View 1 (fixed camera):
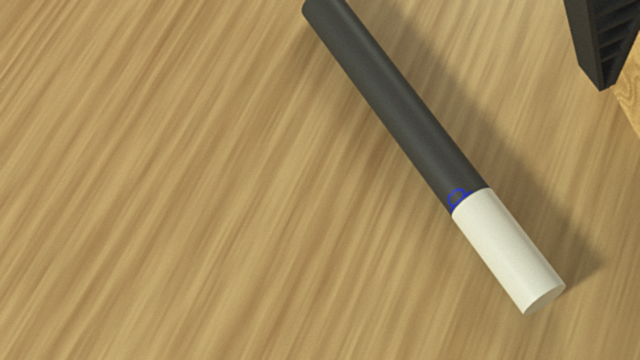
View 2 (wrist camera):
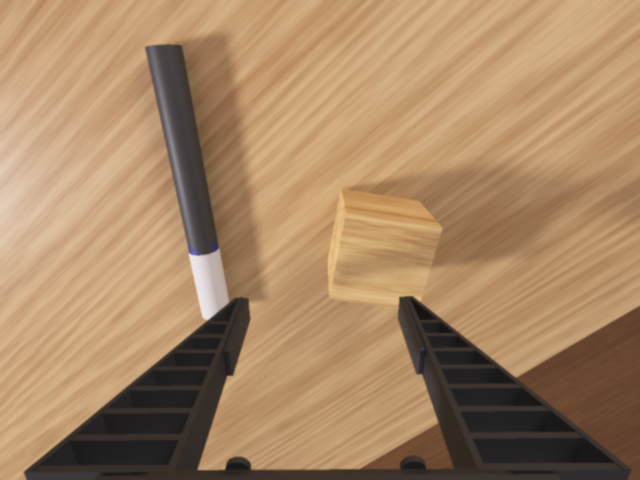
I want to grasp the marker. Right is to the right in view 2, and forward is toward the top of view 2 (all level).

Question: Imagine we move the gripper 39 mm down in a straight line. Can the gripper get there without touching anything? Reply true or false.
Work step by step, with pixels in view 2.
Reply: Path of the gripper's tip: (323, 308) to (323, 266)
Height above the table: 65 mm to 26 mm
After 22 mm, a finger hits the cube at (391, 272).
Answer: false
